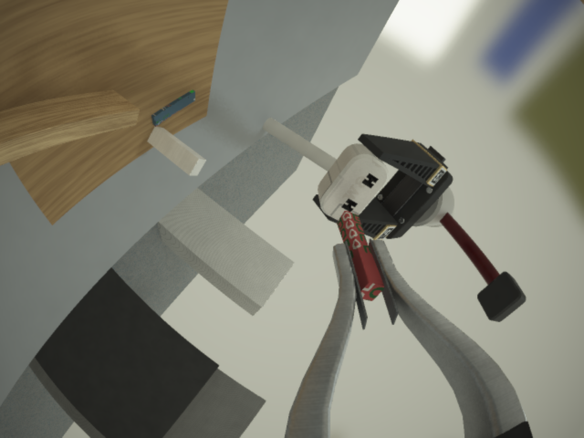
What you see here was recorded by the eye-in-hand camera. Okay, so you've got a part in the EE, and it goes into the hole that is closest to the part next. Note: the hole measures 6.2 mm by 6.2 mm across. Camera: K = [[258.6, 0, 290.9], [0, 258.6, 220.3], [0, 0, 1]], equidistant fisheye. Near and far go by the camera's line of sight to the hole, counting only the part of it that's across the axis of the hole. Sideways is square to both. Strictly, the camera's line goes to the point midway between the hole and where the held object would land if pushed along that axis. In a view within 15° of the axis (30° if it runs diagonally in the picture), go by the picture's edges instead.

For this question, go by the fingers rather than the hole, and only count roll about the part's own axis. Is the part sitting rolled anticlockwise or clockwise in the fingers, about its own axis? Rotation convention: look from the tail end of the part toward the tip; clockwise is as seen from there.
clockwise
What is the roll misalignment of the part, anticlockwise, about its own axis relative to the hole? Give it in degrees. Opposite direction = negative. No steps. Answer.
8
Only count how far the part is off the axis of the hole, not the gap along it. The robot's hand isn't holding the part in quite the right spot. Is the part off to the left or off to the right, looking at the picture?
It's off to the left.
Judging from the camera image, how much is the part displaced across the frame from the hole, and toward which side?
3.2 mm toward the left
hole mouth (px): (349, 205)
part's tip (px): (345, 213)
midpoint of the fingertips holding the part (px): (357, 246)
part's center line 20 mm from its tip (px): (354, 240)
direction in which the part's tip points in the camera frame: [-0.02, -0.58, 0.81]
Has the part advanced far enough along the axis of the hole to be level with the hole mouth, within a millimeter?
no
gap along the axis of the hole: 6.1 mm
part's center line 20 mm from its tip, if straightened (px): (353, 240)
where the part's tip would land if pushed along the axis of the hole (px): (343, 207)
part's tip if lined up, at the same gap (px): (351, 212)
